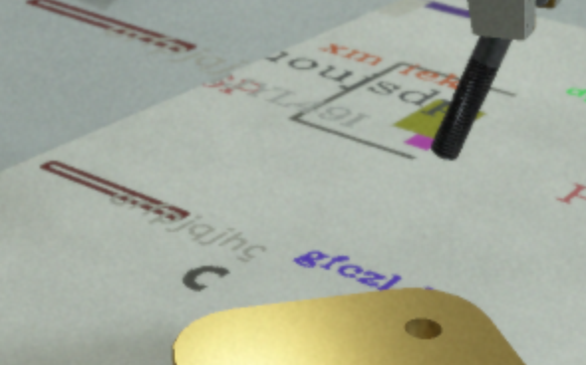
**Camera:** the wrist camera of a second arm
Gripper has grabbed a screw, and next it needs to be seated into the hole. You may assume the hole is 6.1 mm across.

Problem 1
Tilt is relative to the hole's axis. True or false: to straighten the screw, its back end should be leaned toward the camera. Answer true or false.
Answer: false
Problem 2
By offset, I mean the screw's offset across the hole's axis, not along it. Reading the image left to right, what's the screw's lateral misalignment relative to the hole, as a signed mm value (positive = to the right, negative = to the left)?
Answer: +0.8 mm
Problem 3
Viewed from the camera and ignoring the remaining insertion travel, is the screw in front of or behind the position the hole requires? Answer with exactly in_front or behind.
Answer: behind
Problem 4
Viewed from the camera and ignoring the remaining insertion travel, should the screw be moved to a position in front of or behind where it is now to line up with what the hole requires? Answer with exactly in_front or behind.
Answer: in_front
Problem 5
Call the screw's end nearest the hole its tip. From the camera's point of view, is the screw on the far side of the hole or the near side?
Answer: The far side
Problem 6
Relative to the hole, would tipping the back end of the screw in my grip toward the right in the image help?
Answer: No
